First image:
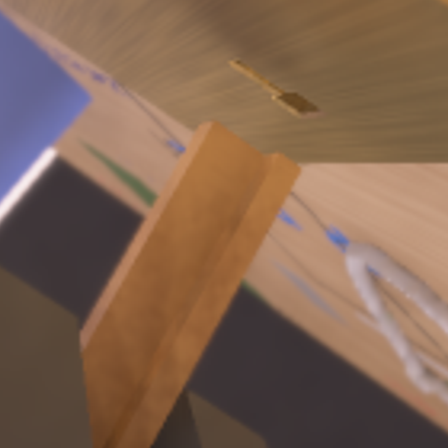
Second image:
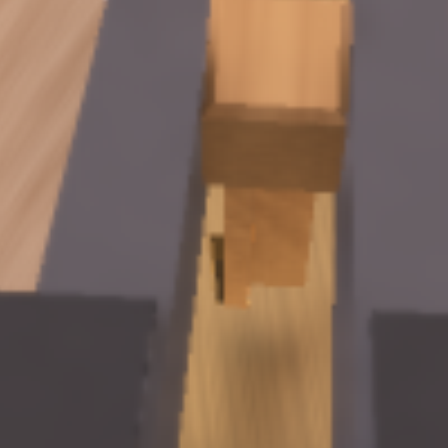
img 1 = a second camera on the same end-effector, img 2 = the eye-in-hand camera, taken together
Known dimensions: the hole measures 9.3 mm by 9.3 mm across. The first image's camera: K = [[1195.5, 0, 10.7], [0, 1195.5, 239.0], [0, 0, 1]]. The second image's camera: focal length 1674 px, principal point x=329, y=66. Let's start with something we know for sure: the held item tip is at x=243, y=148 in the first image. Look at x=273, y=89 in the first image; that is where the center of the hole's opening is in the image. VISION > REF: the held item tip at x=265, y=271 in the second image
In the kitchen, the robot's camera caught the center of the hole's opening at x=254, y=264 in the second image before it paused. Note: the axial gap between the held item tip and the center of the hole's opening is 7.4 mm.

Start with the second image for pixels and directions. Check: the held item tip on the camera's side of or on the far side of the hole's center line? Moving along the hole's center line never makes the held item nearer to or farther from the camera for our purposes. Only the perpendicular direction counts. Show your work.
The second image: tip at x=265, y=271, hole at x=254, y=264
The first image: tip at x=243, y=148, hole at x=273, y=89
Let g be the gap along the axis, d the offset away from the second image's camera, and s the offset to the right in the second image
s ≈ 1.3 mm
In the second image it looks -0.7 mm out along the axis: 0.59 g + 0.81 d = -0.7
In the first image it looks 6.1 mm out along the axis: 0.98 g + 0.18 d - 0.06 s = 6.1
Solving: g = 7.5 mm, d = -6.3 mm
=> camera's side

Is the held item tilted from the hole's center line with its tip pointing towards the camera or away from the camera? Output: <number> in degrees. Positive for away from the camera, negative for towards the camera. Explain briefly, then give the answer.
Tip at x=265, y=271
30 mm back along its center line: x=272, y=151
If it were straight, that would be at x=276, y=90
The difference has a component of 55.0 px towards the camera
At about 7.8 px/mm, that's 55.0 / 7.8 = 7.1 mm
Its tail end leans asin(7.1 / 30) = 14° that way, so its tip points away from the camera
=> 14
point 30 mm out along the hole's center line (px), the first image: x=106, y=337
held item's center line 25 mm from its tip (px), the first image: x=115, y=375
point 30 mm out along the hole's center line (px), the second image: x=262, y=92
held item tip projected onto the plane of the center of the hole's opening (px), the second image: x=263, y=310
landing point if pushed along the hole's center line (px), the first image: x=287, y=83
